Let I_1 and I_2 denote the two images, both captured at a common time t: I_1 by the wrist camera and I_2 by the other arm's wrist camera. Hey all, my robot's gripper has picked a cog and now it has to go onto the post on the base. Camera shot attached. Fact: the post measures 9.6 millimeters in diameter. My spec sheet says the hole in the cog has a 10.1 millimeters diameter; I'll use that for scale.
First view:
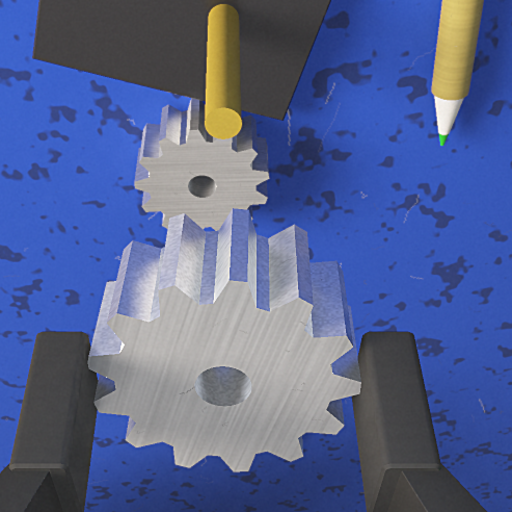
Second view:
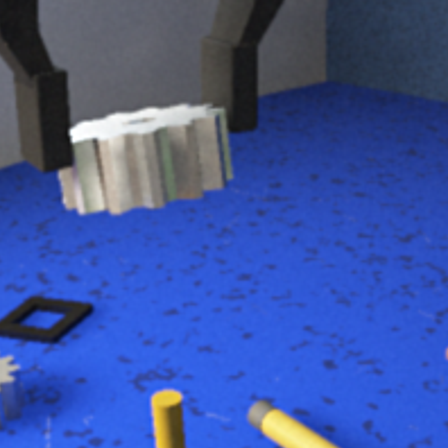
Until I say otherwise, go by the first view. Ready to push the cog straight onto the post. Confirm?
No. Tilt the cog's rear end 7 deg away from the viewer, pivoting on its leading end. Move the cog 0.0009 m to the left and 0.0023 m away from the viewer. Then guide it straight on.
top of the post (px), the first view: [223, 123]
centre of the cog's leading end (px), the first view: [227, 310]
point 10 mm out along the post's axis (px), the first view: [223, 146]
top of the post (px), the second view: [166, 398]
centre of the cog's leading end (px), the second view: [148, 190]
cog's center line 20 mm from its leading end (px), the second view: [138, 121]
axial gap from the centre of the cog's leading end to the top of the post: 0.0676 m
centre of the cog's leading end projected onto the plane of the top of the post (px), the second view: [165, 394]
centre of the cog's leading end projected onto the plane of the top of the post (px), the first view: [226, 116]
